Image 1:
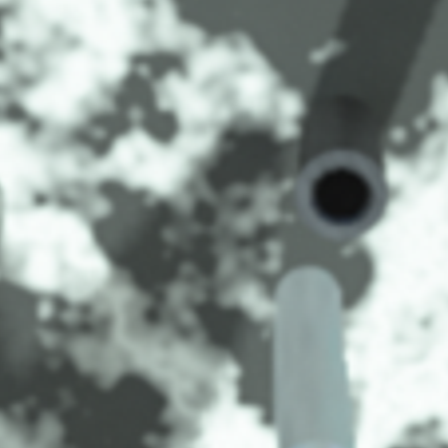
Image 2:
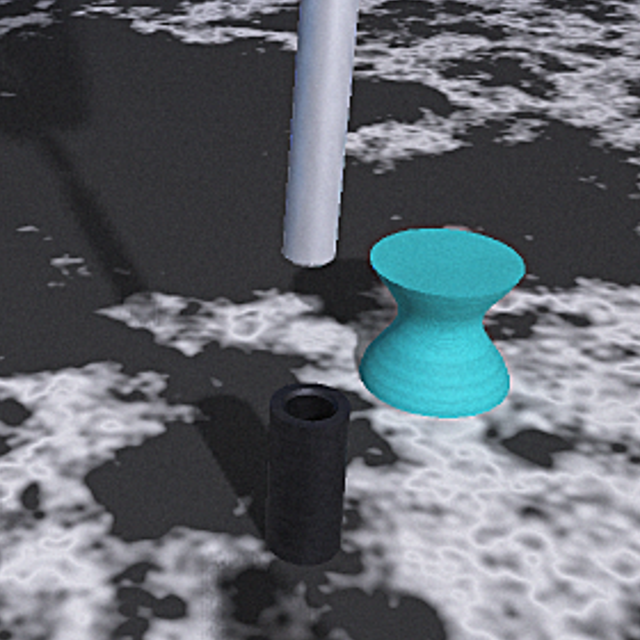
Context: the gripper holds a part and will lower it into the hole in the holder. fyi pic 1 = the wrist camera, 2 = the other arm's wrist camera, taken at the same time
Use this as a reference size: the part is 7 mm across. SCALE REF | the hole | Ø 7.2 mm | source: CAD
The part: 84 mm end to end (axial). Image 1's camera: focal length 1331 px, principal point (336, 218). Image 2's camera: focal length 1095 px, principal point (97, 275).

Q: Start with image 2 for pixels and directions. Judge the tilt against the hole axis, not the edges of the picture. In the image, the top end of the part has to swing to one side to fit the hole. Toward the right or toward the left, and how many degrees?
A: Toward the left, 2°
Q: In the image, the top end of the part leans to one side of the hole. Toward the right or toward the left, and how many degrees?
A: Toward the right, 2°
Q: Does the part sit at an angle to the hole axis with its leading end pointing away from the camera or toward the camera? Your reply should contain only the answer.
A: toward
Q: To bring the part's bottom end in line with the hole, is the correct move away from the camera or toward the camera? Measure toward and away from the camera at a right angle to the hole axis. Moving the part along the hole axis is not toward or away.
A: away
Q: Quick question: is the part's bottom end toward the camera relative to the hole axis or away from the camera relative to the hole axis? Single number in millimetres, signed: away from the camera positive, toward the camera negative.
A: -4.0
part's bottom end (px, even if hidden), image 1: (308, 294)
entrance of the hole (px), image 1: (341, 195)
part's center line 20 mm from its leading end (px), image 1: (312, 380)
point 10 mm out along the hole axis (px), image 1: (342, 223)
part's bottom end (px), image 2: (308, 257)
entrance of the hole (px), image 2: (309, 404)
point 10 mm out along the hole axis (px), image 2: (312, 348)
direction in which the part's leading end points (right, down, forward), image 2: [0.01, 0.89, 0.45]
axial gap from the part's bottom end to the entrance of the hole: 26.8 mm
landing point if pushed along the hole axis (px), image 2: (300, 419)
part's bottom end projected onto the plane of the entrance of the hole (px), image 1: (312, 209)
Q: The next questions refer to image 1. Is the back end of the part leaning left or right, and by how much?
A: Right, 2°
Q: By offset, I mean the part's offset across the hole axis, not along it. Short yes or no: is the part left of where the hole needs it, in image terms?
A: Yes
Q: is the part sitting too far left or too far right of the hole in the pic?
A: too far left
